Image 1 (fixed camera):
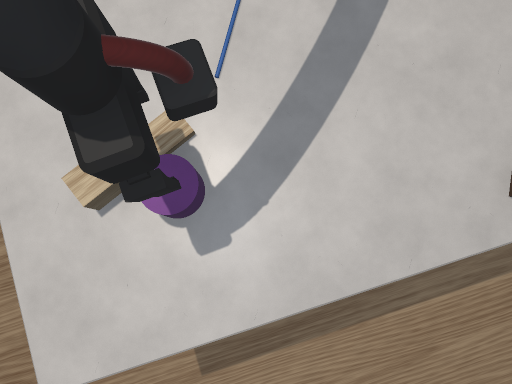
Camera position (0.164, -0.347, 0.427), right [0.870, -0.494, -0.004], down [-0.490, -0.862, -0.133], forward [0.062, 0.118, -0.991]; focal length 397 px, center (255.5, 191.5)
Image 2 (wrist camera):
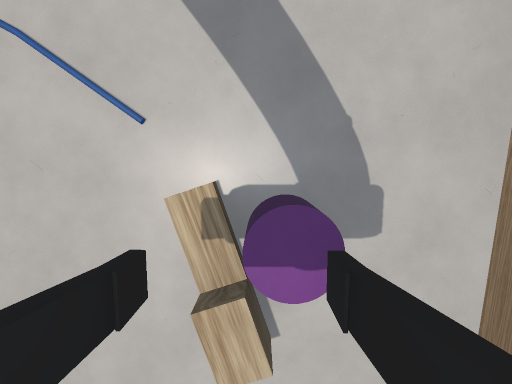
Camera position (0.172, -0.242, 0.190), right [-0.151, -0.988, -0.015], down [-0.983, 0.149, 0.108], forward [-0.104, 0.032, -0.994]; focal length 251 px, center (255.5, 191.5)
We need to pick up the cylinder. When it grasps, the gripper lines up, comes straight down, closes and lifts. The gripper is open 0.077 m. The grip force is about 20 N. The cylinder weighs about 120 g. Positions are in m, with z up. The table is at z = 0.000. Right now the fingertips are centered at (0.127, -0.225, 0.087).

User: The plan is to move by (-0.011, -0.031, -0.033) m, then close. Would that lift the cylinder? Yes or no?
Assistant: No
